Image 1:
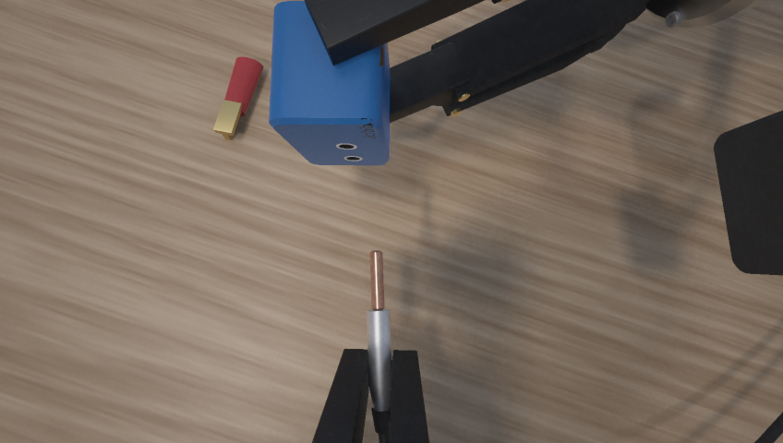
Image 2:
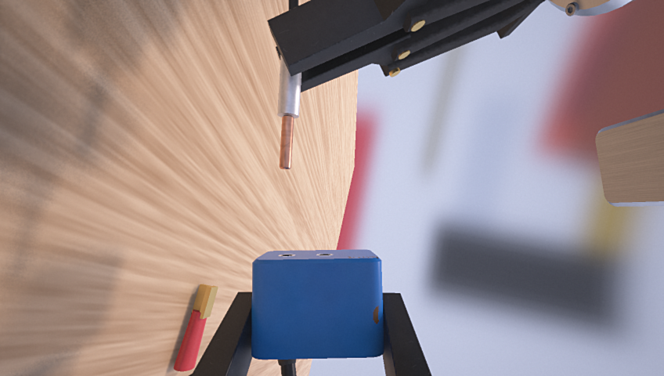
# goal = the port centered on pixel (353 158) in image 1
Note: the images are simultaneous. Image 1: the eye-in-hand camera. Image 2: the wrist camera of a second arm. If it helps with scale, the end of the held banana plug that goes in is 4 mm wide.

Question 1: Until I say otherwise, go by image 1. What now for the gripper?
Swing the held banana plug's rear end 3 degrees left and 4 degrees away from the camera, pivoting on its tip. Move the held banana plug 8 mm left and 1 mm away from the camera. Then guide it straight in.
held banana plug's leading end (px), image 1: [376, 250]
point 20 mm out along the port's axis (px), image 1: [351, 220]
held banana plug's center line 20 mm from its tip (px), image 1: [378, 316]
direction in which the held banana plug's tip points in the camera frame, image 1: [-0.04, -0.99, 0.15]
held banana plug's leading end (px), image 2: [285, 169]
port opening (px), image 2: [287, 255]
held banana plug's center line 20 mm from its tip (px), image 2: [288, 109]
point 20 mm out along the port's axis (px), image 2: [287, 198]
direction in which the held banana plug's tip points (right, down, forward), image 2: [-0.05, 1.00, -0.03]
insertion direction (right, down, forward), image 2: [0.01, 1.00, -0.09]
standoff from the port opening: 29 mm
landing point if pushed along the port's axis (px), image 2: [285, 258]
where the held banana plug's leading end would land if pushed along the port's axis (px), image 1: [377, 158]
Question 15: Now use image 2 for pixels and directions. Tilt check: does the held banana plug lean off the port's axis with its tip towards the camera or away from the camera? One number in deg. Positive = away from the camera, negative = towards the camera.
4
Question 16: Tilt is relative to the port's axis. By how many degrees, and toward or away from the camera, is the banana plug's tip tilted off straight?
4 degrees, away from the camera.
